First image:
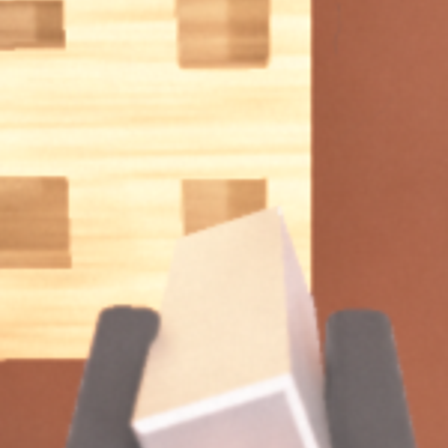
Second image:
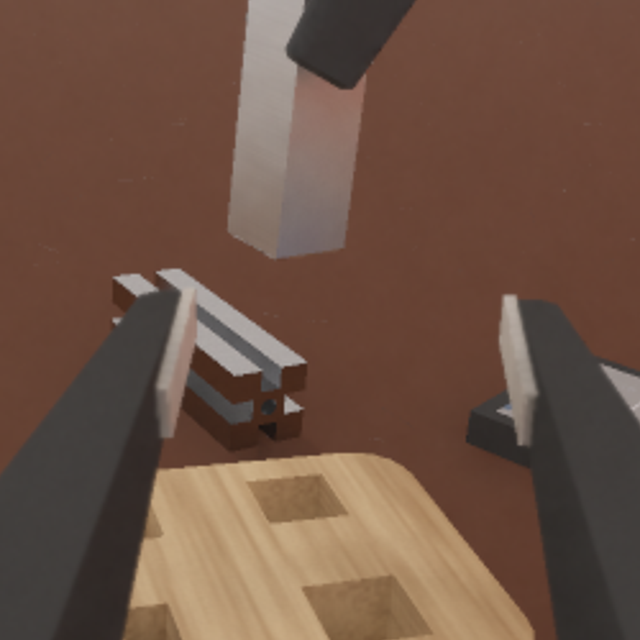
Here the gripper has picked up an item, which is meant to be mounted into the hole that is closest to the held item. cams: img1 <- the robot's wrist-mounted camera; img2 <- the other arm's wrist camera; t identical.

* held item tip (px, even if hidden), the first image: (245, 269)
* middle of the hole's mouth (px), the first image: (225, 221)
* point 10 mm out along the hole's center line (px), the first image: (224, 235)
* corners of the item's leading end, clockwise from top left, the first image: (184, 240), (275, 210), (306, 298), (216, 327)
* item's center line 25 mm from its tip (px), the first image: (243, 332)
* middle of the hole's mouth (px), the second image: (296, 498)
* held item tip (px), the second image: (284, 243)
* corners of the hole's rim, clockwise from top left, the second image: (245, 481), (322, 474), (349, 515), (269, 524)
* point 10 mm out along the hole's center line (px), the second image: (301, 451)
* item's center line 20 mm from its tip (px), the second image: (297, 134)
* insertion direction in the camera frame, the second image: [-0.10, 0.93, 0.35]
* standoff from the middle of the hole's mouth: 5.06 cm
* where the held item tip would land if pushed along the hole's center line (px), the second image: (264, 491)
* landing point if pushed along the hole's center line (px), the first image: (244, 191)
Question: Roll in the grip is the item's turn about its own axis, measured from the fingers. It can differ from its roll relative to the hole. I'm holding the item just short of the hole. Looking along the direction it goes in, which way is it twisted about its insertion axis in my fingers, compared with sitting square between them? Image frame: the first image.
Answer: Counterclockwise
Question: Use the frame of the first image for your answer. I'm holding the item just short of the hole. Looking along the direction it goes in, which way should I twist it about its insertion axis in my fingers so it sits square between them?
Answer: Clockwise
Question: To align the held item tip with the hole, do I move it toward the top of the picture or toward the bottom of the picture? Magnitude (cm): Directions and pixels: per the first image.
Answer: 0.55 cm down
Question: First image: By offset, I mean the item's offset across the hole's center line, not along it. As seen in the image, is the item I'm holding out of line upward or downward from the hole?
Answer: upward
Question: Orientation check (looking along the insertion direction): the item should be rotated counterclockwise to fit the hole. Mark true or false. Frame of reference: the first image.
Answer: False
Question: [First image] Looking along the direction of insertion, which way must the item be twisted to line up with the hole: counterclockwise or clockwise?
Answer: clockwise
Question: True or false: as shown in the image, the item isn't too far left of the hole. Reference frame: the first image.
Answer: True
